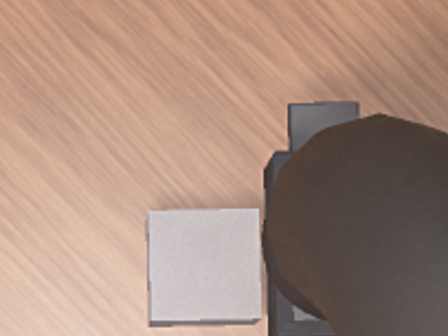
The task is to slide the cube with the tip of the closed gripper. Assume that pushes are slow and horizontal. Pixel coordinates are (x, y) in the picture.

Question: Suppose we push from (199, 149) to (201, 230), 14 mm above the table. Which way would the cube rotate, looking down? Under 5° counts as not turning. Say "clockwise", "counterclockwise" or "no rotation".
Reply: no rotation
